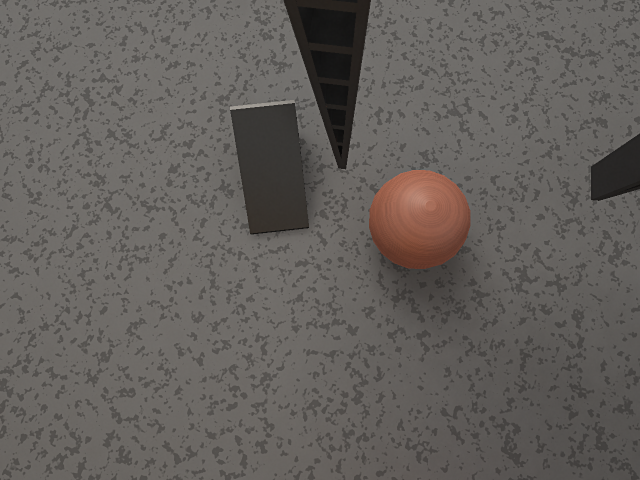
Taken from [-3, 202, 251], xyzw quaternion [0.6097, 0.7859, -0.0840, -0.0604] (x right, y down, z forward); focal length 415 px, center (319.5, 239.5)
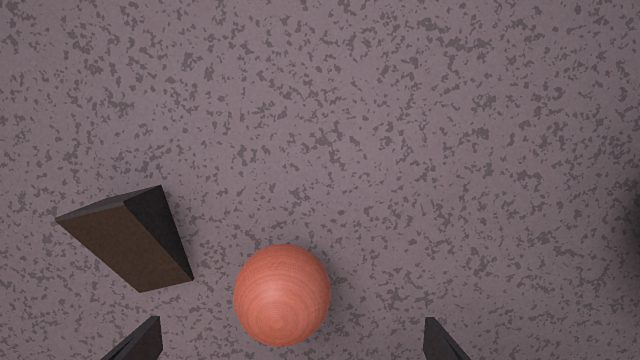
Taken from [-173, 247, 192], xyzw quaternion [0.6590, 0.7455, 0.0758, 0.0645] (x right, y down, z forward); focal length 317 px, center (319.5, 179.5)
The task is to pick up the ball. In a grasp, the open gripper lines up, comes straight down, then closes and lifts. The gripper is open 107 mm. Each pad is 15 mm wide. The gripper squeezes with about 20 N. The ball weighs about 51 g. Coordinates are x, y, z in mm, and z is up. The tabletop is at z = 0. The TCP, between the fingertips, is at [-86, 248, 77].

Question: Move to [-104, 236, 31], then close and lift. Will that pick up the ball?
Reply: No.
